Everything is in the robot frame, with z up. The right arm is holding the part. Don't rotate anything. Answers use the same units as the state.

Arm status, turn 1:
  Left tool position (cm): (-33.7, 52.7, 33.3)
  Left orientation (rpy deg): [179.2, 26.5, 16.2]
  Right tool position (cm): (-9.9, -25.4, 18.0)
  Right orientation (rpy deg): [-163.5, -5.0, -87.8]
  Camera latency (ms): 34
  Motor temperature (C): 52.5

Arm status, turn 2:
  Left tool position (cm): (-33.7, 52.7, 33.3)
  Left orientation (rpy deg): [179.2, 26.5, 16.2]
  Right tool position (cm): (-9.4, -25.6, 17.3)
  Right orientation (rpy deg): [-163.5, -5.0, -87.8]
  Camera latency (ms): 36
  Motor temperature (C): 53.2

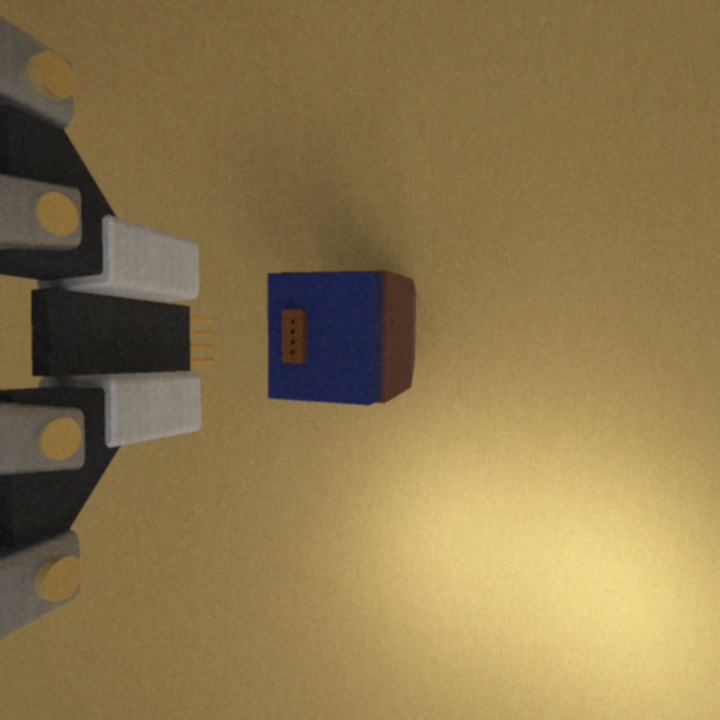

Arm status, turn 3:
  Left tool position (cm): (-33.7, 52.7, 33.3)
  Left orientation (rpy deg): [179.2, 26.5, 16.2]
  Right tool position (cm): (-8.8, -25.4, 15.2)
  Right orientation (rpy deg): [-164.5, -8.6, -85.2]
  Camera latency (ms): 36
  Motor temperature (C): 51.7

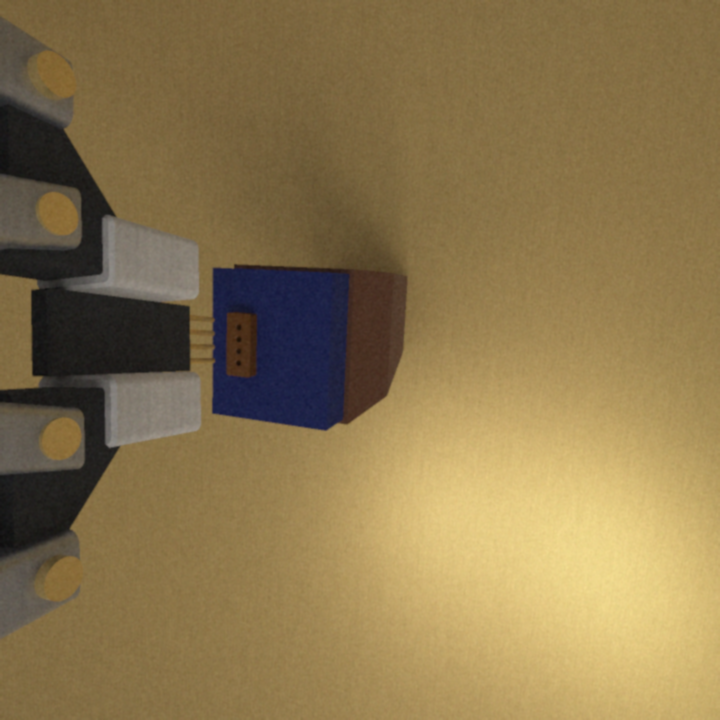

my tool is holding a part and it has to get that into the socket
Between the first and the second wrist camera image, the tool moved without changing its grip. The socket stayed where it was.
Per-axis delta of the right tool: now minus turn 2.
(0.6, 0.2, -2.1)
